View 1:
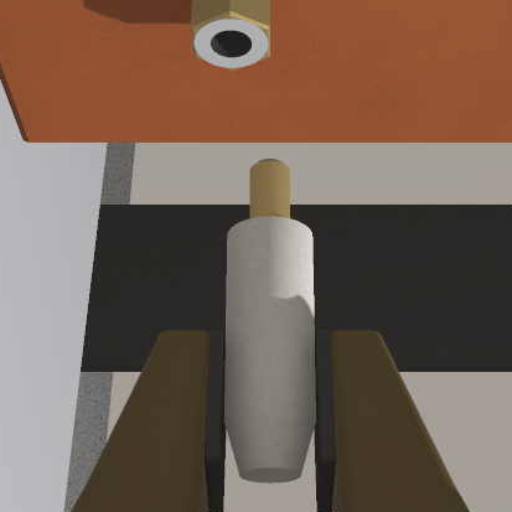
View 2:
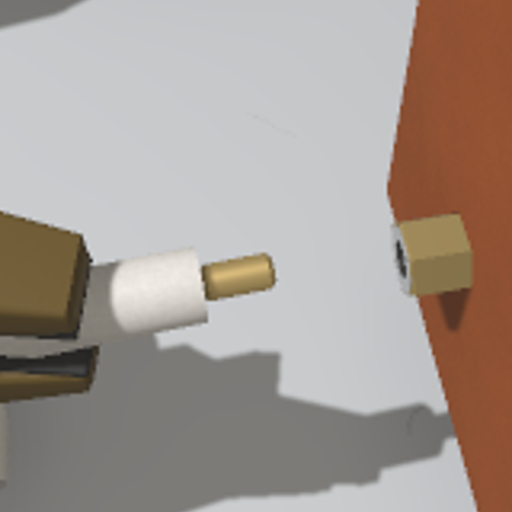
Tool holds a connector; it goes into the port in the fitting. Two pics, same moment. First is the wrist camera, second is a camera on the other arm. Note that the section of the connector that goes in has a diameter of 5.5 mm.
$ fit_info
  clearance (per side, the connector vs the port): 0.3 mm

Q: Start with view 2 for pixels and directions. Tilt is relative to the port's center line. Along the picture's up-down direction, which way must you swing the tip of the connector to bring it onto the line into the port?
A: Downward

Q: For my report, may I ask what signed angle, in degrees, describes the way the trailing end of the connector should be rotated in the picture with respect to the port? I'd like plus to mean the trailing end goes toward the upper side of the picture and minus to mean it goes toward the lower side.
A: +2°

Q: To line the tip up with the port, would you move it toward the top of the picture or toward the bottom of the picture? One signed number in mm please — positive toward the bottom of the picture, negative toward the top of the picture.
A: 2

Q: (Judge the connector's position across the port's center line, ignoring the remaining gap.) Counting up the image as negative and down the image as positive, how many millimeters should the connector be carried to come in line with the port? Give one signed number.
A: +2 mm

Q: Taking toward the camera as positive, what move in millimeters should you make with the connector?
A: -5 mm

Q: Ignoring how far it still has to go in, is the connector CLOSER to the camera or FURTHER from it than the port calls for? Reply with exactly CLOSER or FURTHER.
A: CLOSER

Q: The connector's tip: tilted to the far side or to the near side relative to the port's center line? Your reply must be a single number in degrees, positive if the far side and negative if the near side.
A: 1
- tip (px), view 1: (269, 166)
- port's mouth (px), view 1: (231, 43)
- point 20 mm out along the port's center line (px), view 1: (228, 159)
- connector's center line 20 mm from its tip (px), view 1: (270, 298)
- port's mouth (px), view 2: (401, 259)
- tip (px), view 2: (273, 269)
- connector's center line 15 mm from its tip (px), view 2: (174, 289)
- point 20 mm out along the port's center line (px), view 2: (275, 281)
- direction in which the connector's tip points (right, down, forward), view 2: [0.97, -0.17, 0.15]
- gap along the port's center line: 21 mm
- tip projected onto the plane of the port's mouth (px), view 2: (406, 247)
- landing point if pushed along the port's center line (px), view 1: (269, 48)

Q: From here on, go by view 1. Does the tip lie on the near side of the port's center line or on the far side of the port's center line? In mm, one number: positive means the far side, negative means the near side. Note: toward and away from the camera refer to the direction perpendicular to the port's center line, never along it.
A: 1

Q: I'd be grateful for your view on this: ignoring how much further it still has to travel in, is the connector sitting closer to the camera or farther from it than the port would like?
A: farther

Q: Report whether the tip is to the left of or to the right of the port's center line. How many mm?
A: 6 mm right

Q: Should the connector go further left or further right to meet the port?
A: left
